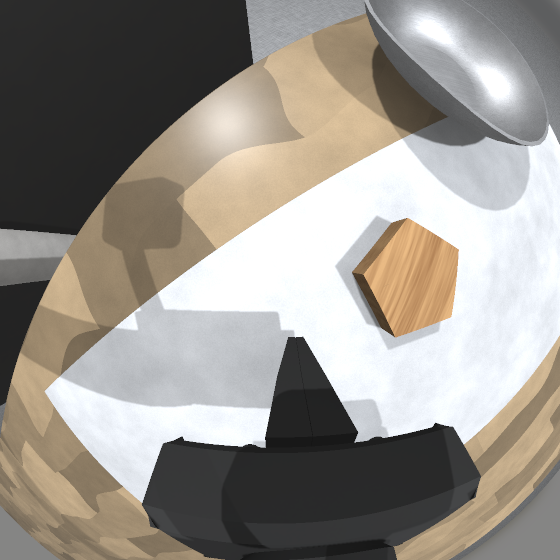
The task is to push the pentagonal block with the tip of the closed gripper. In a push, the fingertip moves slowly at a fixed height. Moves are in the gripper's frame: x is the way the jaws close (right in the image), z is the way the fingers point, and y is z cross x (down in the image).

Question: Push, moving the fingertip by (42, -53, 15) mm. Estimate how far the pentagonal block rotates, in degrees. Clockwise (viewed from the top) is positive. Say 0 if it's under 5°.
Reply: 30

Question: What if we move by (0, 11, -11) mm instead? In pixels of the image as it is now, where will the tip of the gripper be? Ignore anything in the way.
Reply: (295, 375)

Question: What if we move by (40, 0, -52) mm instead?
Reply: (395, 413)

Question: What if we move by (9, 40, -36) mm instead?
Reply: (312, 441)
